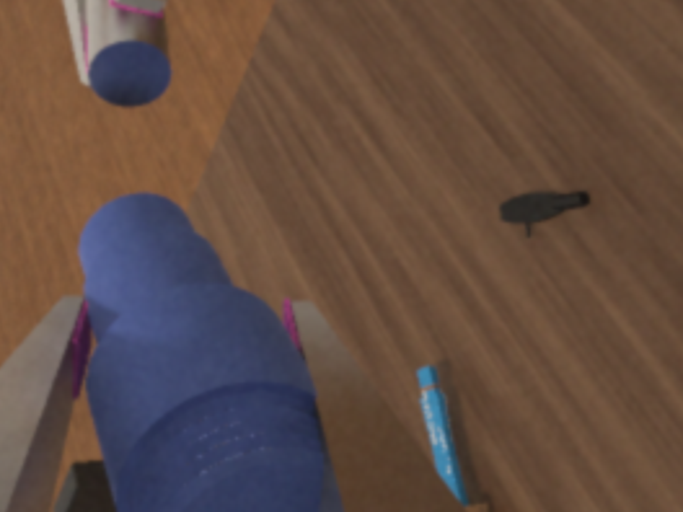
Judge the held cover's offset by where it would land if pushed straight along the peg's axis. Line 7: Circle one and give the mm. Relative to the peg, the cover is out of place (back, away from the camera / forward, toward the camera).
Back, away from the camera, 18.7 mm
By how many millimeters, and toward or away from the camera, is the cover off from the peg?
18.7 mm away from the camera.
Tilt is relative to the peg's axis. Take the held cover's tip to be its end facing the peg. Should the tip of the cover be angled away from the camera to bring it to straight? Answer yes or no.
no
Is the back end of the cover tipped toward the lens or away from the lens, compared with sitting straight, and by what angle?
Toward the lens, 15°
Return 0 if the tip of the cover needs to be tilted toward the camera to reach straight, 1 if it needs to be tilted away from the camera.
0
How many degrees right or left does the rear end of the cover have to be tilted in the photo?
10° left.
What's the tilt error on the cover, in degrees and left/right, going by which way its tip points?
10° left
